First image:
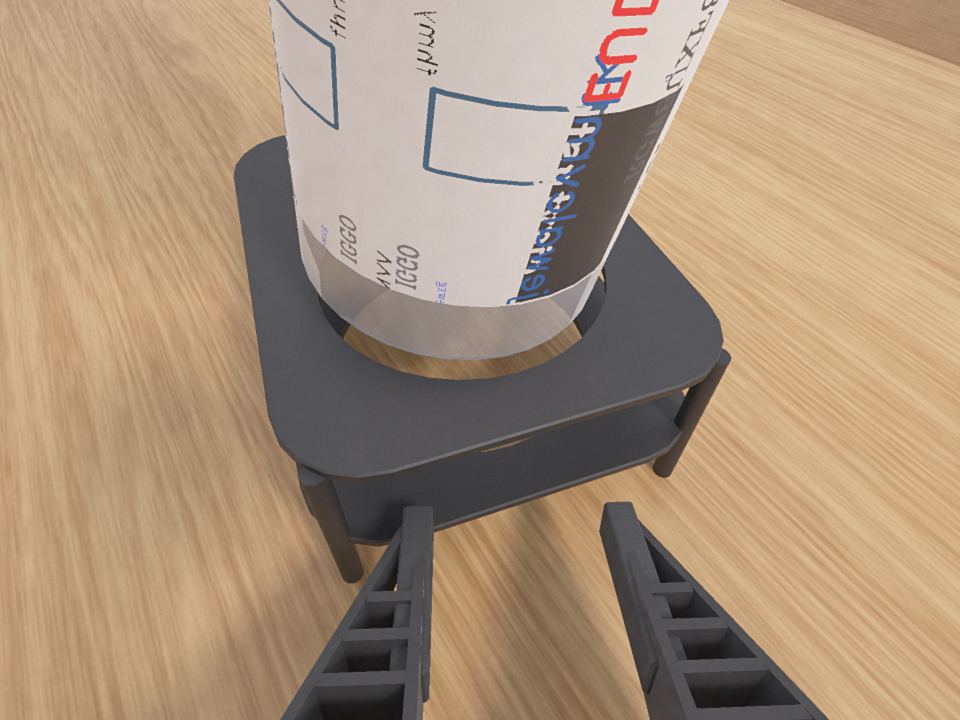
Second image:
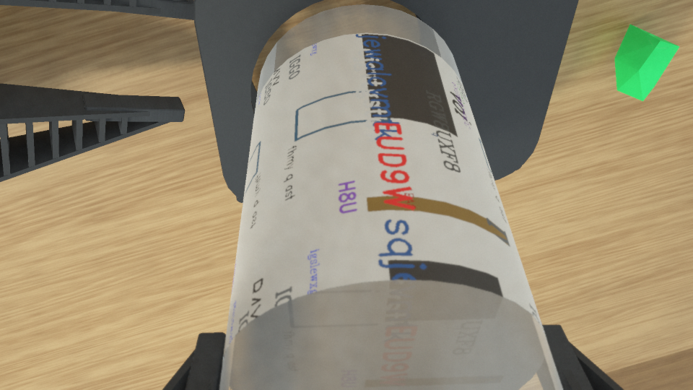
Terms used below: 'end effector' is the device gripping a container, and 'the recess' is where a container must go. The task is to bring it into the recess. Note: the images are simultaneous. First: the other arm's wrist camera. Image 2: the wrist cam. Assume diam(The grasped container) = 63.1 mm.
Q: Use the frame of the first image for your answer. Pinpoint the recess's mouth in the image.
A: [462, 268]
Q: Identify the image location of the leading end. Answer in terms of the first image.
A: [451, 246]
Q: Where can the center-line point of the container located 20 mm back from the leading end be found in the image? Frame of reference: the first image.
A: [463, 169]
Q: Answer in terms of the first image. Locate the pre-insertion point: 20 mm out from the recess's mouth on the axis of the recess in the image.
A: [461, 190]
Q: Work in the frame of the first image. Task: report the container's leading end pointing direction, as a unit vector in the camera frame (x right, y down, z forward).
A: [-0.16, 0.57, 0.81]
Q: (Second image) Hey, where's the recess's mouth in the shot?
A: [349, 93]
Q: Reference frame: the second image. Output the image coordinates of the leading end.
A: [358, 95]
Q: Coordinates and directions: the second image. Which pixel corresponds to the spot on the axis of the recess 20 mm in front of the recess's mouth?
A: [362, 126]
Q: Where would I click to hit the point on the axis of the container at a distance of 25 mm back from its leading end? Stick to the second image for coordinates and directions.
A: [363, 147]
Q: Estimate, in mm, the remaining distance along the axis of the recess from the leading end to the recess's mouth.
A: 5.3 mm
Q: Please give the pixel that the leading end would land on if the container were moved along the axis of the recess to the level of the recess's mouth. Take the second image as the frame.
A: [355, 87]
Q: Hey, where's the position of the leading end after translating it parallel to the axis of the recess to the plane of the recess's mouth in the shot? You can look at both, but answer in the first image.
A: [451, 265]
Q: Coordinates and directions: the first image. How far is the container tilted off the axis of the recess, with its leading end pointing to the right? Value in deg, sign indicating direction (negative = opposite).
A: -8
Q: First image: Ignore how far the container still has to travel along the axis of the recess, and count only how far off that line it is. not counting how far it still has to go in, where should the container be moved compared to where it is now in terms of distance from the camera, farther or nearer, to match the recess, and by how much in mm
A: nearer, 1.2 mm
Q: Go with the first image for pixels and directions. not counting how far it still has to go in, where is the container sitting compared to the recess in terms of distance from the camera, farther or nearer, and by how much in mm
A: farther, 1.2 mm
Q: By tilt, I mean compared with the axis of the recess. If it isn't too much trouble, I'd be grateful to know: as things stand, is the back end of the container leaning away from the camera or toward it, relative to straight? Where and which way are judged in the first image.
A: Toward
